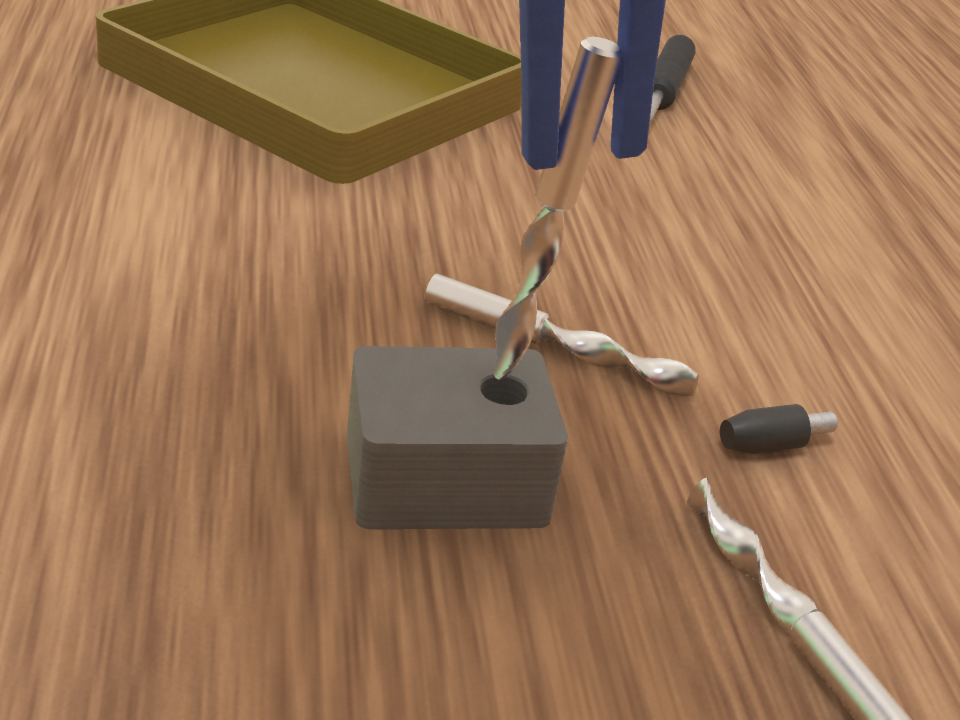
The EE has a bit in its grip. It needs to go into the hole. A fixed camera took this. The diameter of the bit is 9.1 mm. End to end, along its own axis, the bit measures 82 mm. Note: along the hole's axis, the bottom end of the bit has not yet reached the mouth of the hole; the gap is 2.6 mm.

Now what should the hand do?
Tilt the bit's top 7 deg left and 2 deg to the near side, pivoting on its bottom. Move the bit 0.12 cm right and 0.39 cm to the near side. Then push it straight in.

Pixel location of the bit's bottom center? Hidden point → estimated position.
(502, 369)

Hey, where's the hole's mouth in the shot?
(504, 389)

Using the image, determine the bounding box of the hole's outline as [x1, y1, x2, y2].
[480, 375, 527, 403]

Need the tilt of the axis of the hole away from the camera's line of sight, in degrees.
54

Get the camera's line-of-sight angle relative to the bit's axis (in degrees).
58

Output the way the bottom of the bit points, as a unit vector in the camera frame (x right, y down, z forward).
[-0.24, 0.81, 0.53]

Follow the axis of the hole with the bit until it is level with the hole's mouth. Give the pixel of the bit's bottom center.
(500, 378)

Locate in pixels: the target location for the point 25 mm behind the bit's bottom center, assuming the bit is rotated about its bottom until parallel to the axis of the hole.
(516, 280)
